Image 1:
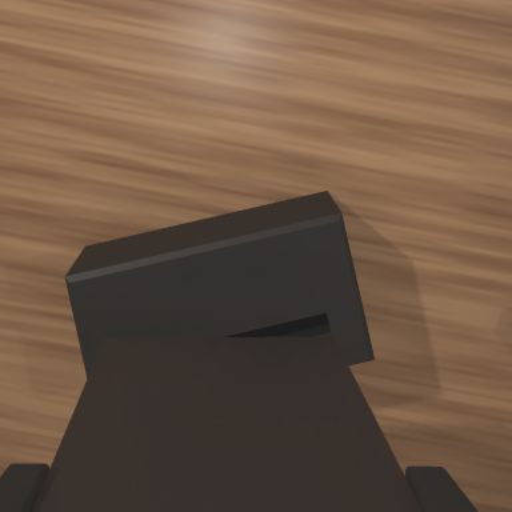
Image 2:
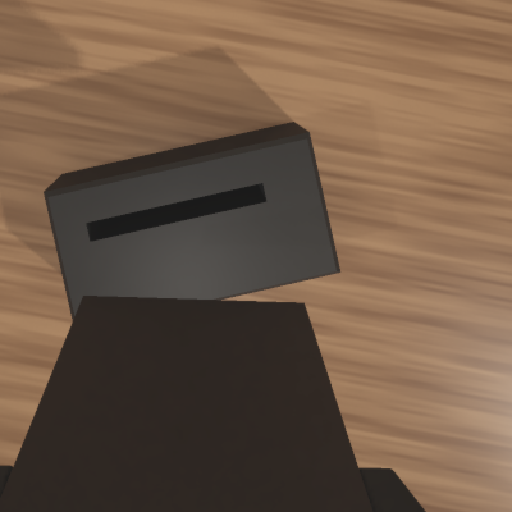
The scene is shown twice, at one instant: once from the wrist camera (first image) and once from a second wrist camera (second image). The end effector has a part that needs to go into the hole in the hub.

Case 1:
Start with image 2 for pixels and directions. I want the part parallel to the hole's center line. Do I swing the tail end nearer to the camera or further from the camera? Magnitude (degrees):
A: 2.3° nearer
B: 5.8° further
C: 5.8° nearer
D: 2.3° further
C
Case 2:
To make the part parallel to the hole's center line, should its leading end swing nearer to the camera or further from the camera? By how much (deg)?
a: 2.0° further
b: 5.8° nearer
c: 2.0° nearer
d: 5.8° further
d
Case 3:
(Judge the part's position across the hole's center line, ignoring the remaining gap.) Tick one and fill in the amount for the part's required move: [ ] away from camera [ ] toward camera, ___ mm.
Toward camera, 17 mm
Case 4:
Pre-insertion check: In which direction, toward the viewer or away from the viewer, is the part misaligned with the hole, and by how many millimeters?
Away from the viewer, 17 mm
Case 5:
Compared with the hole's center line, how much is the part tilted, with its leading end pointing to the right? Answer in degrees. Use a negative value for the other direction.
2.0
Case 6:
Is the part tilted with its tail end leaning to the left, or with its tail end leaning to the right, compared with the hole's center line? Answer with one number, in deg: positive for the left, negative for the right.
2.0
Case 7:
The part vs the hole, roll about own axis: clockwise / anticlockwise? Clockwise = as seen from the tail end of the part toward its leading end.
clockwise
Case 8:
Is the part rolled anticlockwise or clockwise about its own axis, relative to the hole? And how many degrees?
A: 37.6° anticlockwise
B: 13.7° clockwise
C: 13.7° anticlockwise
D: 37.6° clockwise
B
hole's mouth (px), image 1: [237, 344]
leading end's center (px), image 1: [219, 349]
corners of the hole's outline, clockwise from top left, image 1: [142, 355], [326, 312], [331, 332], [146, 375]
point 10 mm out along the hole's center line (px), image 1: [237, 362]
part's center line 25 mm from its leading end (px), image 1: [222, 404]
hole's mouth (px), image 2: [176, 212]
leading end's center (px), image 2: [193, 309]
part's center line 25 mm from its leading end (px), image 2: [190, 375]
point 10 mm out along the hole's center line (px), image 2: [176, 222]
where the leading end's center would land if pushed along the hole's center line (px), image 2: [191, 261]
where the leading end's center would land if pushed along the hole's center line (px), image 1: [221, 292]
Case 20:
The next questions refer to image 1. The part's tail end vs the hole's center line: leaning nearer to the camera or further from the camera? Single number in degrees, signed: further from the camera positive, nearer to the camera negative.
-5.8
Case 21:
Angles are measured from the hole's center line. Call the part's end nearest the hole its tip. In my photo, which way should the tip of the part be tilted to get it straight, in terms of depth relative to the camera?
Toward the camera
